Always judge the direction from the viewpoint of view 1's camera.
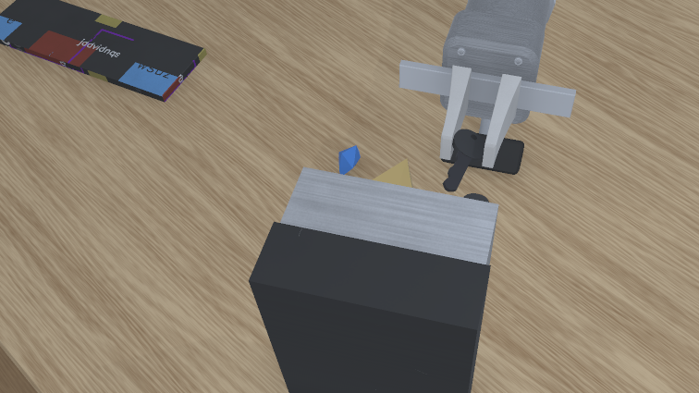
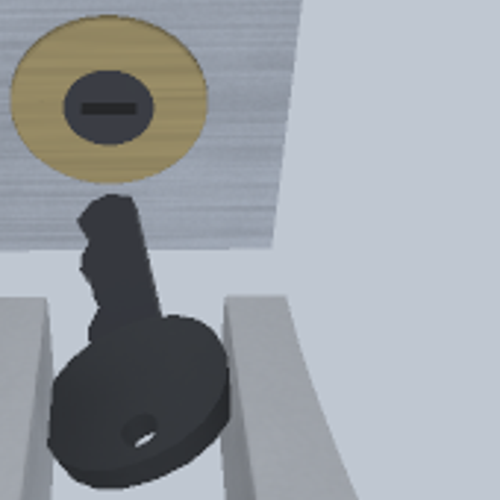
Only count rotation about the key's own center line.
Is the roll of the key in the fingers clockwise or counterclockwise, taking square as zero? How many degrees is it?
23° clockwise
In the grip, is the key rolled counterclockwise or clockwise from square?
clockwise
